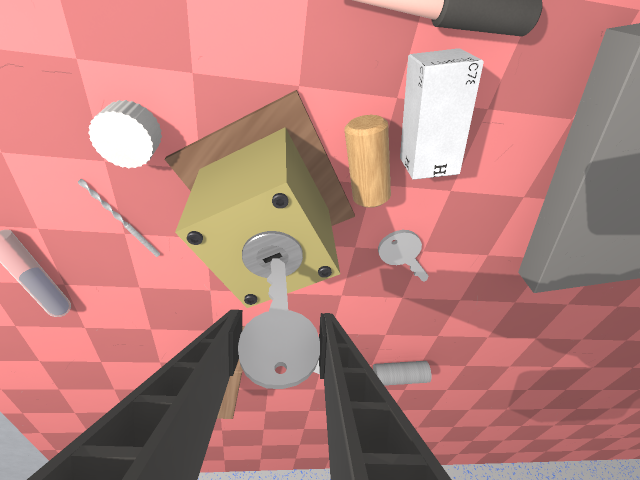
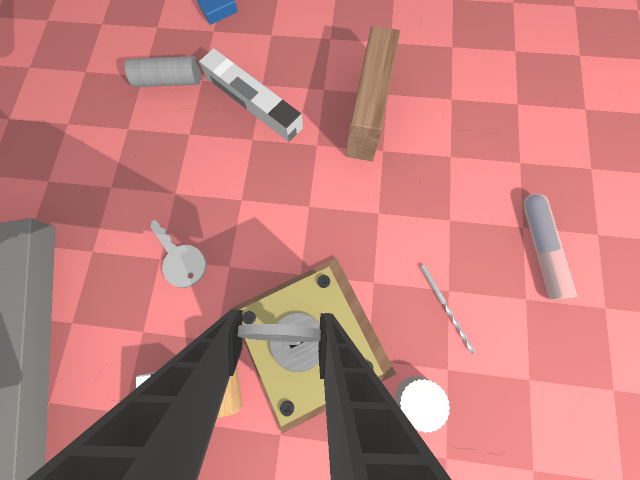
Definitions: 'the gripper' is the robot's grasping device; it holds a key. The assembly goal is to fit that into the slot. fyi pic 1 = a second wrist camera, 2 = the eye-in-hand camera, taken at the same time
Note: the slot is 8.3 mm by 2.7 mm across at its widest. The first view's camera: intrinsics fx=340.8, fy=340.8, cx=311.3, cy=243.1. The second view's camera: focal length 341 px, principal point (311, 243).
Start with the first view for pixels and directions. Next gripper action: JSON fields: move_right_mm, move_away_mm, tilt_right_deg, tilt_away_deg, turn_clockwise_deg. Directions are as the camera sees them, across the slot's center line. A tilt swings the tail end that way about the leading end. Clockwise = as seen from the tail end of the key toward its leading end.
{"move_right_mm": -1.2, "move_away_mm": 0.4, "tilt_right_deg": -3, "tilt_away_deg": -5, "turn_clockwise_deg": -28}
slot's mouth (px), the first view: (272, 257)
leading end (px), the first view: (275, 260)
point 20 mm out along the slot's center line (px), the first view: (271, 293)
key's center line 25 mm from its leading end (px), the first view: (277, 310)
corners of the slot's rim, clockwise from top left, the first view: (262, 259), (279, 252), (282, 256), (265, 263)
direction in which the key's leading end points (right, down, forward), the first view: [-0.11, -0.71, 0.69]
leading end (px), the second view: (294, 342)
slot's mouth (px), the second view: (297, 341)
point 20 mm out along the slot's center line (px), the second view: (294, 342)
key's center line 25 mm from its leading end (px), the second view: (286, 337)
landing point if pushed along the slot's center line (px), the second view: (295, 342)
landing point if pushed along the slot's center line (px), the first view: (275, 257)
